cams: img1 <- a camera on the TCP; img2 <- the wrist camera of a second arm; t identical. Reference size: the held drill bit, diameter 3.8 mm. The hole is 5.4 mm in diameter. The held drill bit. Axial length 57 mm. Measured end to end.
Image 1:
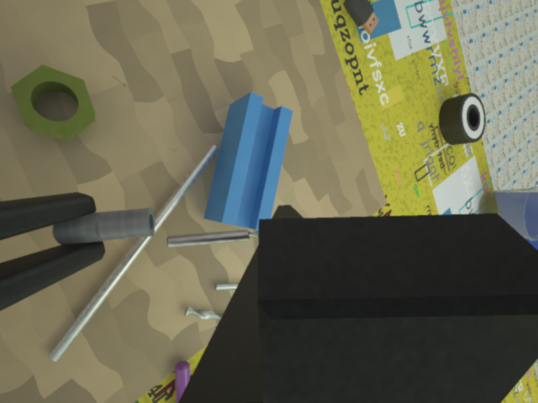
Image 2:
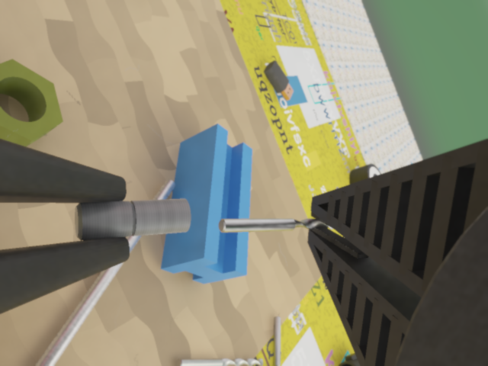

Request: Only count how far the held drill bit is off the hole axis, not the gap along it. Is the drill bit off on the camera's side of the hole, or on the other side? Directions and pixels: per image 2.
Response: the camera's side

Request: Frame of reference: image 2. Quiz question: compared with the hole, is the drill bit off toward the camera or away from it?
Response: Toward it

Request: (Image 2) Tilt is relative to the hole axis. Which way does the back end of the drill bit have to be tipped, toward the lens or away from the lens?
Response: Toward the lens

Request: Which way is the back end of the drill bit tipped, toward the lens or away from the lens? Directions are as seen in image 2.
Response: Away from the lens

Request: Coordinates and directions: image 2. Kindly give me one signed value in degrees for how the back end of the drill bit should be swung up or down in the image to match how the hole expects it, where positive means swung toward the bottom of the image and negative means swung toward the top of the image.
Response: -3.0°

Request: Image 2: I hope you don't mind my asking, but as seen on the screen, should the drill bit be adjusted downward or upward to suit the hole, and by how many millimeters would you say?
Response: Upward, 3.6 mm
